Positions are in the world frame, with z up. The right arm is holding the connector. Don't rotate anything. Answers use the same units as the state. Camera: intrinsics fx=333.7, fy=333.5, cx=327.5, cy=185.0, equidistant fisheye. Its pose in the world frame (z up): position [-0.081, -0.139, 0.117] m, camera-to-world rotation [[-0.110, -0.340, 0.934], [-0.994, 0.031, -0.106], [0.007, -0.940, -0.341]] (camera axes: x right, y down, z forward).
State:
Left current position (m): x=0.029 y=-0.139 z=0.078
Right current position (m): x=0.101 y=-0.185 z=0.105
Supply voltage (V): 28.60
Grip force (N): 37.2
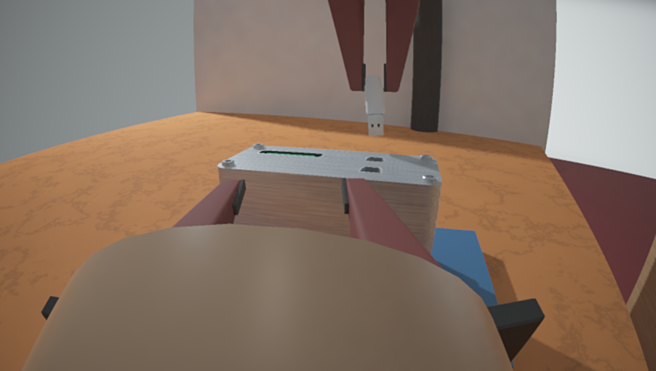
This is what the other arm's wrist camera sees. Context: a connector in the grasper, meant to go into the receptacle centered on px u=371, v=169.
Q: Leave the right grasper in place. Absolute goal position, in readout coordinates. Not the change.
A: x=0.101 y=-0.185 z=0.105
